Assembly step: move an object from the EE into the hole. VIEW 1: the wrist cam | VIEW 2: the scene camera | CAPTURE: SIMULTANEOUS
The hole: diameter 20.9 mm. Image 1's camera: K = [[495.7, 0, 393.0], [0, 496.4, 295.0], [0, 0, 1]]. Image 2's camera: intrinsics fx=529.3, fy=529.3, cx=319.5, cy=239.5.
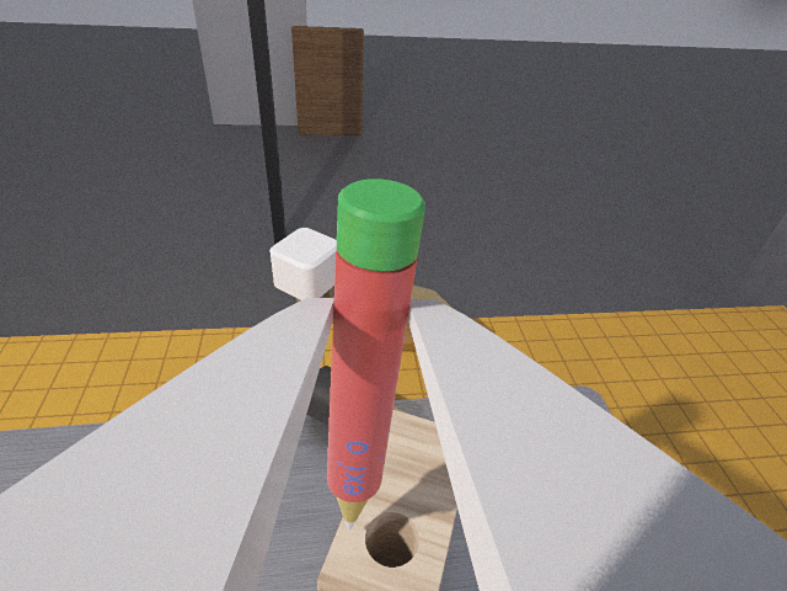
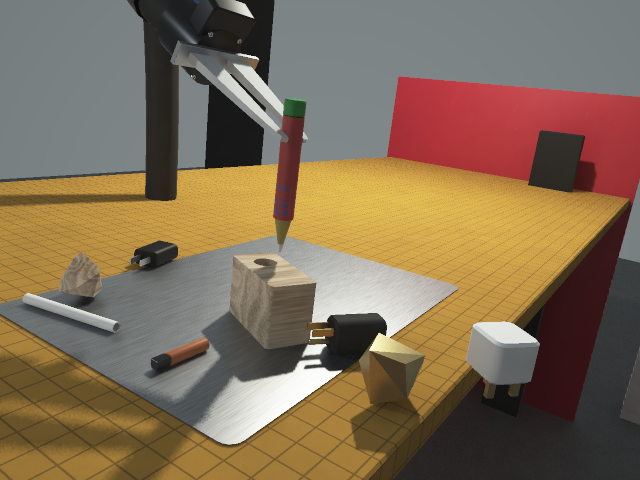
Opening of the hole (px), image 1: (392, 538)
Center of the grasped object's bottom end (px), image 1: (349, 526)
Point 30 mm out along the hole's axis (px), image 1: (397, 500)
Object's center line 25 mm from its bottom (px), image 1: (353, 490)
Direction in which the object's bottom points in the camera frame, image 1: [-0.10, 0.79, 0.60]
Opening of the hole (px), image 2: (265, 262)
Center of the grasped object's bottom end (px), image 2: (279, 251)
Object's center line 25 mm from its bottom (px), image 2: (282, 226)
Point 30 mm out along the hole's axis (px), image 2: (268, 230)
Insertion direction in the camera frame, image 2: [-0.11, 0.96, 0.26]
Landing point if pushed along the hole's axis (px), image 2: (279, 259)
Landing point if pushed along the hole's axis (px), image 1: (349, 535)
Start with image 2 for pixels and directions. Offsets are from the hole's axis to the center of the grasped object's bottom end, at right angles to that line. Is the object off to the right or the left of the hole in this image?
The right
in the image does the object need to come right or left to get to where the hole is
left
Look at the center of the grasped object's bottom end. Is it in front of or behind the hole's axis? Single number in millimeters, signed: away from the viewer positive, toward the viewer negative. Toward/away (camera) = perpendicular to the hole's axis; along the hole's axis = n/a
11.2
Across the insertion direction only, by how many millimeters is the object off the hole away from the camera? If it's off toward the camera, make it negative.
+11.2 mm
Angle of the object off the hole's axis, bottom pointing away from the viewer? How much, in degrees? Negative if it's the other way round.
4
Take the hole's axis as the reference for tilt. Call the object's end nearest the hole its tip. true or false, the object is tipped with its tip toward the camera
false
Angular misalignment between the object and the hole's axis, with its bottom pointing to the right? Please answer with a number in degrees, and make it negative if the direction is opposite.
0
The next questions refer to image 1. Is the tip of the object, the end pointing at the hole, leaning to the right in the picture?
No
